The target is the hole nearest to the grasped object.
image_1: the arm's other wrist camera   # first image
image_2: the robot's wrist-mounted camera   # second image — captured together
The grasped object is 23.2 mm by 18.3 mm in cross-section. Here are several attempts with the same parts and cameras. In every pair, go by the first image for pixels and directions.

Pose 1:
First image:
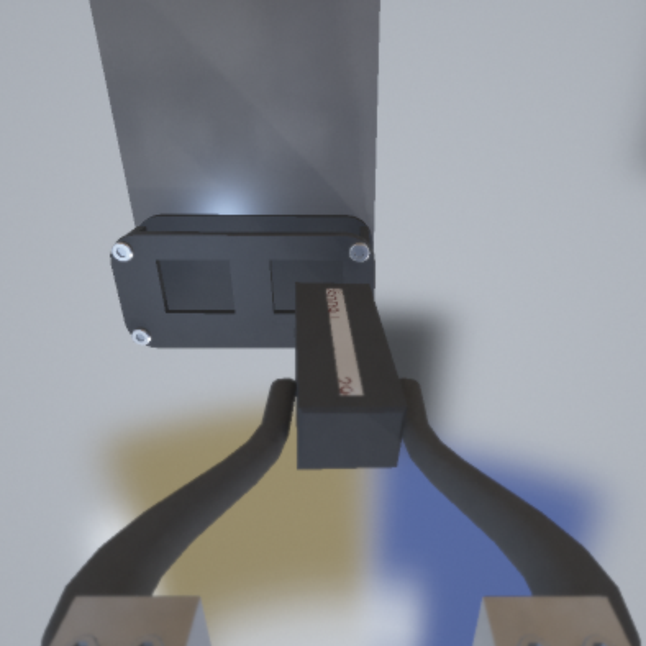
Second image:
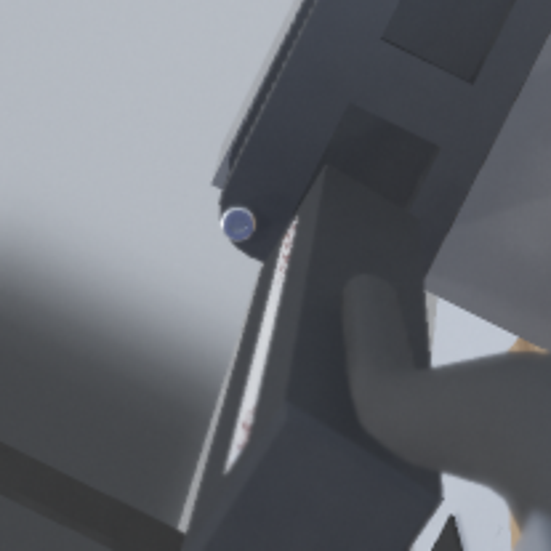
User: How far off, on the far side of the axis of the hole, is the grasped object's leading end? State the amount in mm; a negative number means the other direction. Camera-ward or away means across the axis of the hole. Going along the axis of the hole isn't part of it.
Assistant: +1

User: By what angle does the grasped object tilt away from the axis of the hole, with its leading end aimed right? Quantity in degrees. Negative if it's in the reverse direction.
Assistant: -6

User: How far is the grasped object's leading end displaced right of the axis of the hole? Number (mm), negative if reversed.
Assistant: +9

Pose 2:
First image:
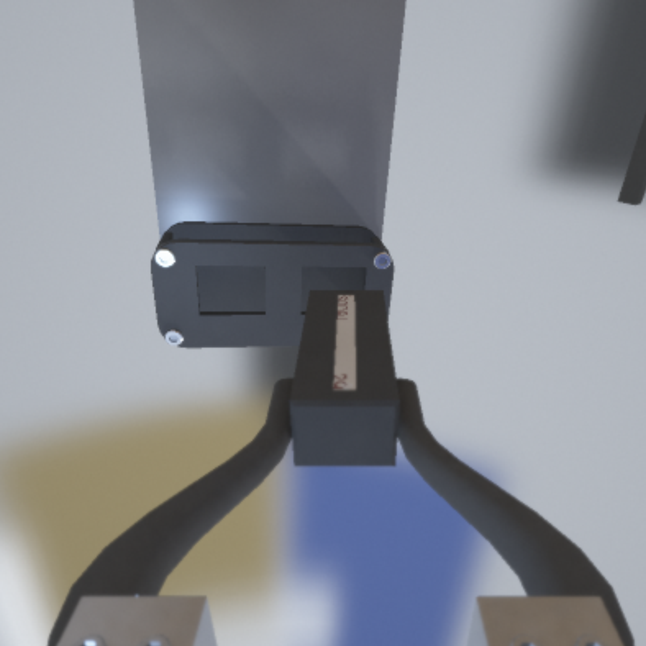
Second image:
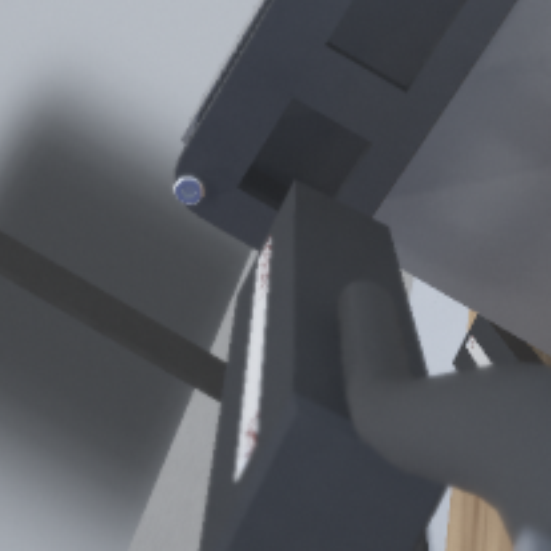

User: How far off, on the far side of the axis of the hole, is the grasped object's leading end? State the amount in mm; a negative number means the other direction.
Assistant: -4

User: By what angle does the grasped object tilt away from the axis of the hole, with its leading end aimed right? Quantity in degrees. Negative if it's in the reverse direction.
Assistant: +9

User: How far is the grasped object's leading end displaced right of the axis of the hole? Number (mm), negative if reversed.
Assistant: +2
